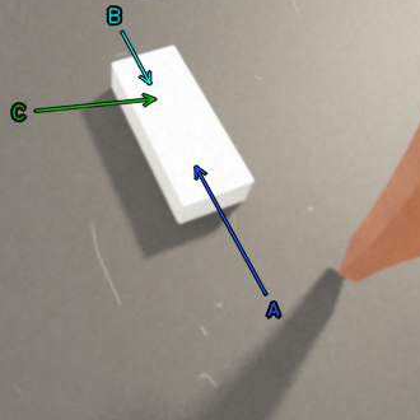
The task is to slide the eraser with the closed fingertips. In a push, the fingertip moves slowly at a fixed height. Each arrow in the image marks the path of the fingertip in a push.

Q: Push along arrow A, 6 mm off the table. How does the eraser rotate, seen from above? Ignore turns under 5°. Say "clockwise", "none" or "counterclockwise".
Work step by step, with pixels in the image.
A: The push goes from (265, 294) to (196, 167).
In the image, it goes mostly up.
The center of mass is at (176, 129).
The push's line passes through the center of mass.
Pushing up, through the center of mass, slides it with almost no turn.
Answer: none
